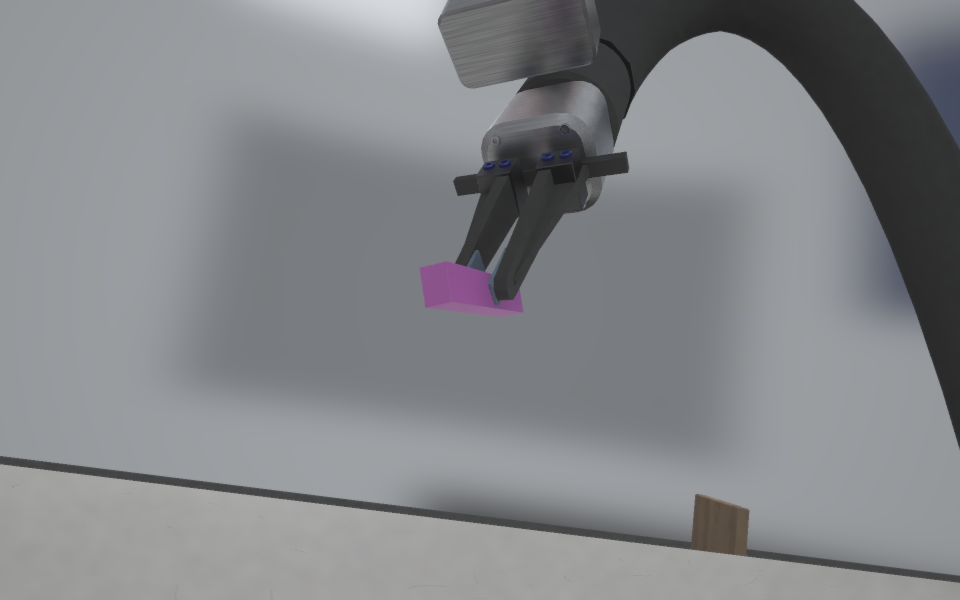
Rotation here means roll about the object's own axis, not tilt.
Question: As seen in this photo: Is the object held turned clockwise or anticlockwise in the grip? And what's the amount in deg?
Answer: 7.7° anticlockwise

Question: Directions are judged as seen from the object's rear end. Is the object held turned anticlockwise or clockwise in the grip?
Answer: clockwise
